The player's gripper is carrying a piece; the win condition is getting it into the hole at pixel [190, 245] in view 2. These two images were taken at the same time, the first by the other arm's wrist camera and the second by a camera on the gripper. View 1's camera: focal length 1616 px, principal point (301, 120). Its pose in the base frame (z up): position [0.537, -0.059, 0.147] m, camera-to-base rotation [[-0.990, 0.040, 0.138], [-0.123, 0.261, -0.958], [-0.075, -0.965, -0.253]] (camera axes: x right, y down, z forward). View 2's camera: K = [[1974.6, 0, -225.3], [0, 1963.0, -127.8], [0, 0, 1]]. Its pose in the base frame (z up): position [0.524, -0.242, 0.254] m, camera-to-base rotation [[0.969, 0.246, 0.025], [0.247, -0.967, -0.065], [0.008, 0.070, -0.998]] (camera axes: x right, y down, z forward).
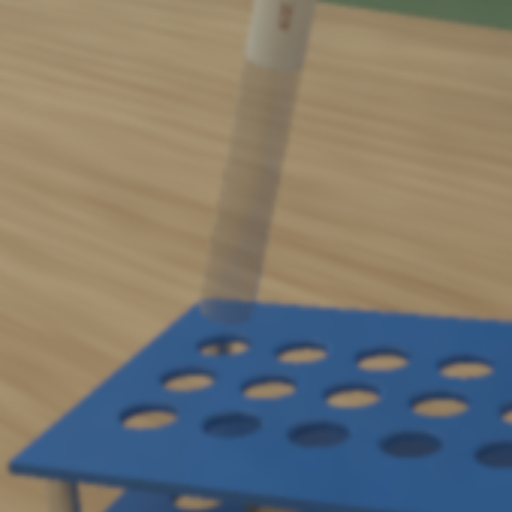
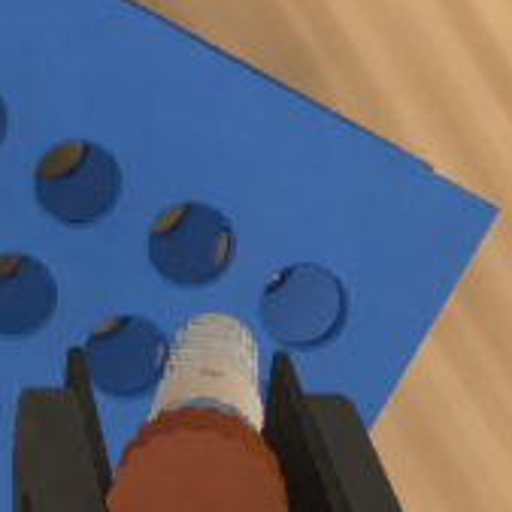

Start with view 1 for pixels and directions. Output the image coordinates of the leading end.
(225, 311)
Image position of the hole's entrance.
(232, 423)
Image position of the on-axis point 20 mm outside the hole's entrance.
(221, 302)
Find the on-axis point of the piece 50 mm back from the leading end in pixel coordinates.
(283, 16)
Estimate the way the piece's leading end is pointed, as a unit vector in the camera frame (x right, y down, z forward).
[-0.19, 0.90, 0.40]
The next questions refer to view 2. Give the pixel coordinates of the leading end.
(214, 354)
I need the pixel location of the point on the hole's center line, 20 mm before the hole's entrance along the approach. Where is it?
(233, 296)
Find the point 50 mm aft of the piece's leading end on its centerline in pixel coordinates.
(206, 426)
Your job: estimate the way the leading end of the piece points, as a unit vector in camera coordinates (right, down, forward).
[0.23, 0.12, 0.97]
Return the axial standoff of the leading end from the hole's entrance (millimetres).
15.6 mm
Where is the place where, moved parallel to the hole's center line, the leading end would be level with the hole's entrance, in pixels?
(182, 310)
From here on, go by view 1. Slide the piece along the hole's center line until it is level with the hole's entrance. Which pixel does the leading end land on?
(233, 403)
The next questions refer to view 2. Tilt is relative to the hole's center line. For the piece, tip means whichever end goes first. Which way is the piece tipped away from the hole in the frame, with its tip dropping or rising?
dropping
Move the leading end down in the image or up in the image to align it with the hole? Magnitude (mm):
Up, 7.3 mm
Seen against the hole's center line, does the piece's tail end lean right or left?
Left
